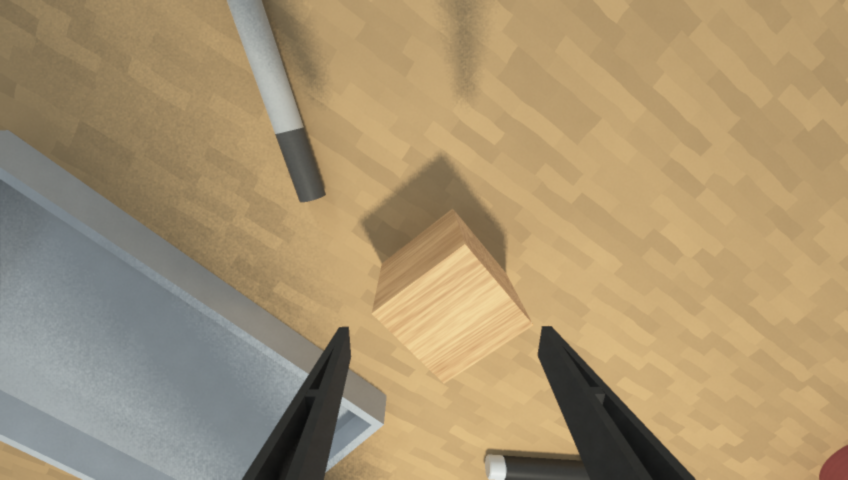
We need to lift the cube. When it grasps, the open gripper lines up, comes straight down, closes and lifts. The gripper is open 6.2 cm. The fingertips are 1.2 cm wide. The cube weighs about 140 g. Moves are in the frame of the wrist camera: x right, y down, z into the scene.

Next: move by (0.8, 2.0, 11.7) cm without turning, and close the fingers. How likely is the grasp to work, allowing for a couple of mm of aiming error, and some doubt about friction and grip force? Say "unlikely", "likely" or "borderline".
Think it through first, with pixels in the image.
Open fingertips: (398, 321) and (493, 321)
Their height above the table: 2.3 cm
Way in: clear.
The fingers overlap it by 3.8 cm from their tips.
They meet a corner or a slope.
That's too steep for friction to hold.
Answer: unlikely
